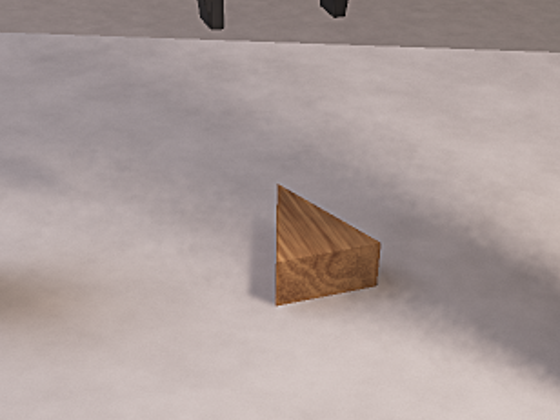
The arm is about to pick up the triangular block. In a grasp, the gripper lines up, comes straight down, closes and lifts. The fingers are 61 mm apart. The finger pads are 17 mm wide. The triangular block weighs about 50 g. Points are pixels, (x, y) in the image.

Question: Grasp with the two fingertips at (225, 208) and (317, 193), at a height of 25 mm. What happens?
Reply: It's held firmly, and lifts cleanly.
